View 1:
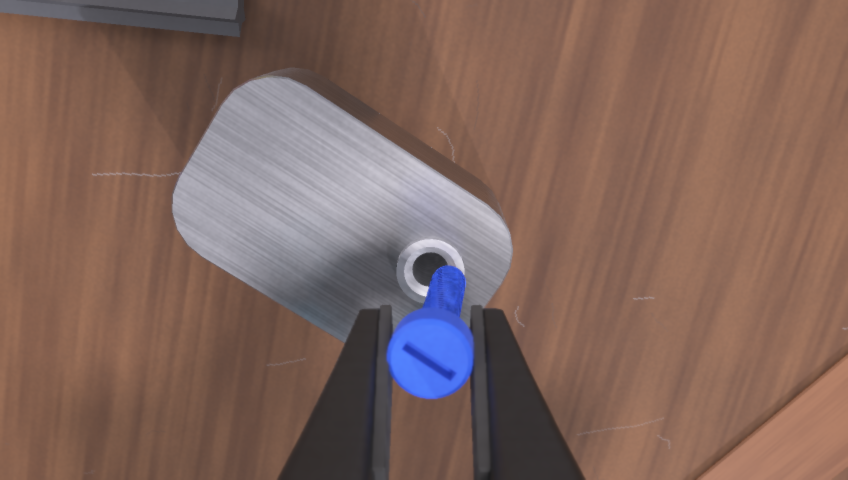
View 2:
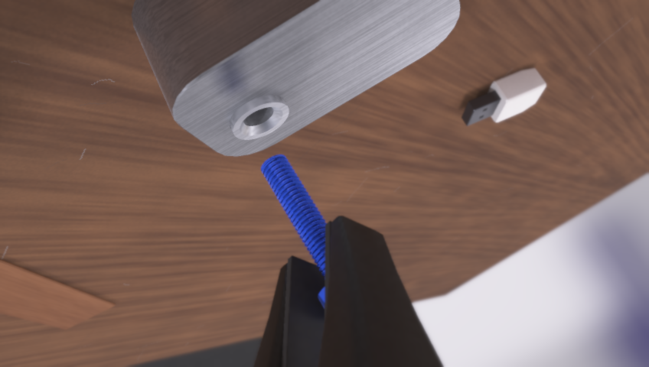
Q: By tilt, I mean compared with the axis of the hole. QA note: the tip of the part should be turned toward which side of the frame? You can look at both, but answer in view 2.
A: Right

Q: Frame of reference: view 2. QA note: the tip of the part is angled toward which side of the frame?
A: Left

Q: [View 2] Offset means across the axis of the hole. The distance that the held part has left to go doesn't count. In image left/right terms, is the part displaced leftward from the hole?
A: Yes

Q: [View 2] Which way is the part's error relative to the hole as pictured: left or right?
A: Left

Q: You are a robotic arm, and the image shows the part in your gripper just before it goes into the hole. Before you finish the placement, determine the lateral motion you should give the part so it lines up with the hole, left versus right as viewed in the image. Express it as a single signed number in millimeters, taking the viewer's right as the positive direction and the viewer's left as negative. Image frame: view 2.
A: +1.6 mm

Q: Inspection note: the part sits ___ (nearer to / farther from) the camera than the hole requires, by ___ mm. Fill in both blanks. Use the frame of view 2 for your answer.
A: Farther from, 2.9 mm

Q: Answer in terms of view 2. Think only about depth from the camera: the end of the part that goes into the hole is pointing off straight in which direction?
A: Away from the camera

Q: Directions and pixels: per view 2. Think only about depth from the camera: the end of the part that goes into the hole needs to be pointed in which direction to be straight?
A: Toward the camera

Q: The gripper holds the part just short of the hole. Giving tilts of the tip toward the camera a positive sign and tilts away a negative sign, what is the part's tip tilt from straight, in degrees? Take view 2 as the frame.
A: -4°
